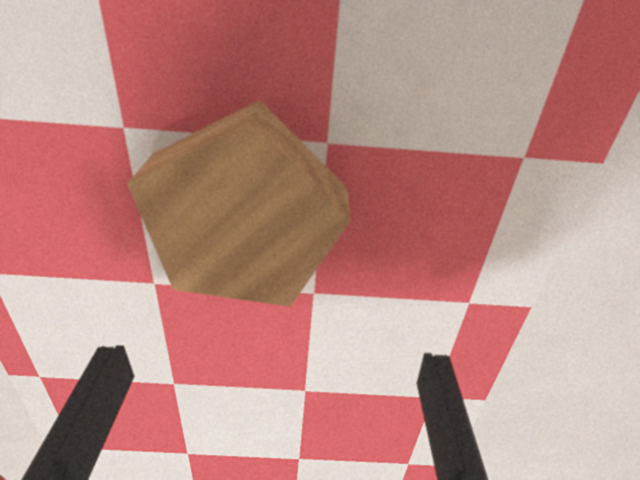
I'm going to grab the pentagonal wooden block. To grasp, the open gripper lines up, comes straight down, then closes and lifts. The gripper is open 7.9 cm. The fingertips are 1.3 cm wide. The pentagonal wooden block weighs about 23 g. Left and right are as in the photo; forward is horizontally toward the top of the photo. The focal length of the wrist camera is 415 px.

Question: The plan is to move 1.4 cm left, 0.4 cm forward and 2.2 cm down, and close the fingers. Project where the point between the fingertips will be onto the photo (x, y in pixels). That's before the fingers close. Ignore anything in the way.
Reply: [235, 297]

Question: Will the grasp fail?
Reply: Yes

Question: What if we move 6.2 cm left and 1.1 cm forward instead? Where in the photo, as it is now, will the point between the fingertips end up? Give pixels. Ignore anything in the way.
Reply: [35, 334]

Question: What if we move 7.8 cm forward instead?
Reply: [247, 55]

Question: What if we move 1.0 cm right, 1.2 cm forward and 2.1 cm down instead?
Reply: [313, 280]
